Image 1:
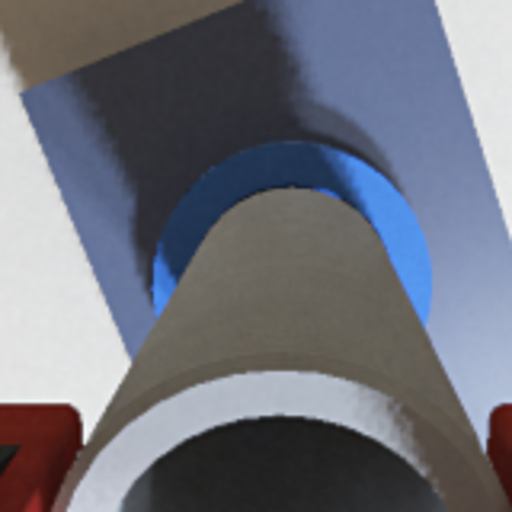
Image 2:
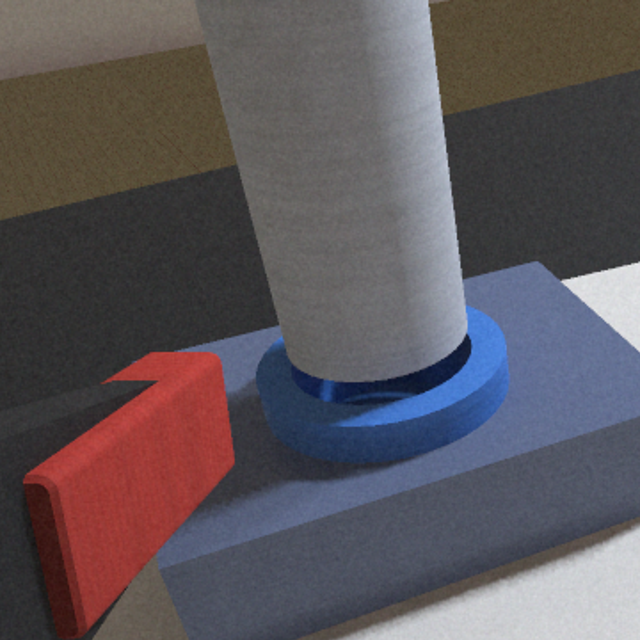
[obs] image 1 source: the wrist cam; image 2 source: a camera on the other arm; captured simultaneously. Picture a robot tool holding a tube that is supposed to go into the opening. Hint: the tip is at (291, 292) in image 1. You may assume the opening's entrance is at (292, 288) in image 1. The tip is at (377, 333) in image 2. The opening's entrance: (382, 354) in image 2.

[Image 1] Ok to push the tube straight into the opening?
Yes. It's lined up and straight, so guide it straight in.
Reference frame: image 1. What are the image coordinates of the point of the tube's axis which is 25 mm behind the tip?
(290, 320)
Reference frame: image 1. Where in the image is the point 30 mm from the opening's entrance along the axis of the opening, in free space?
(290, 321)
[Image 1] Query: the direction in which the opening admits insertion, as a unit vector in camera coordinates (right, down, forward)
[0.02, -0.32, 0.95]
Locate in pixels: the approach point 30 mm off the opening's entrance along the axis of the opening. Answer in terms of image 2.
(352, 197)
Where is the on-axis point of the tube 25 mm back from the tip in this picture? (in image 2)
(352, 200)
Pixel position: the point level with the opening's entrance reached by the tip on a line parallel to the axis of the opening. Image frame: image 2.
(381, 354)
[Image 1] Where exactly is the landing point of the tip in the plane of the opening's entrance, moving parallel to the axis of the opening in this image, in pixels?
(292, 288)
